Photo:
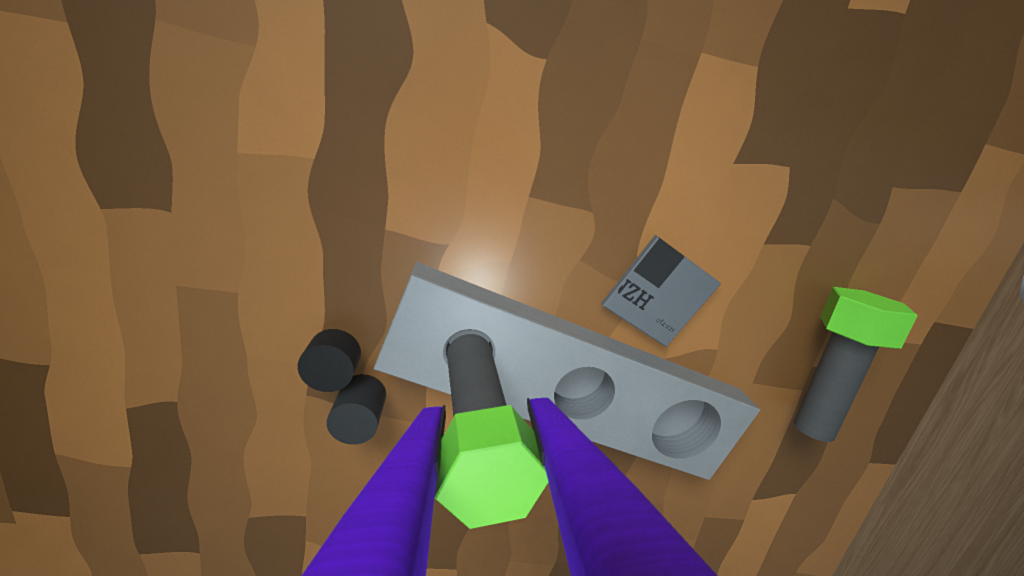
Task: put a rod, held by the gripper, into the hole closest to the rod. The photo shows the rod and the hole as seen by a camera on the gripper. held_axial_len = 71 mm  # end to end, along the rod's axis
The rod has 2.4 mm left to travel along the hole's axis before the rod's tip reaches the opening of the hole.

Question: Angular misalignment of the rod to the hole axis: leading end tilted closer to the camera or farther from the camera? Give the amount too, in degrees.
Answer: closer, 3°
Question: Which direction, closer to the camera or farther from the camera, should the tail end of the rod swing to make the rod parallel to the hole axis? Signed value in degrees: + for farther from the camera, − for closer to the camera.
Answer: -3
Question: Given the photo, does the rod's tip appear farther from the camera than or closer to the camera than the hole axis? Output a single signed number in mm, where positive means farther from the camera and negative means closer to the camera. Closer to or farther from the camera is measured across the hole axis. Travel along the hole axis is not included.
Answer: -1.1
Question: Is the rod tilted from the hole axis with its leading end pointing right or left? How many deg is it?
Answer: left, 5°
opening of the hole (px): (469, 352)
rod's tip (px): (469, 353)
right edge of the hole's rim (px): (493, 352)
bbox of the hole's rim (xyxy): [445, 331, 493, 373]
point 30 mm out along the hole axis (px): (469, 393)
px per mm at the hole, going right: 2.4
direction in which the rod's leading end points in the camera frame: [-0.18, -0.40, 0.90]
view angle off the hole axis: 29°
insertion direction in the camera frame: [-0.09, -0.36, 0.93]
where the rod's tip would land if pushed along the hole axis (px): (469, 350)
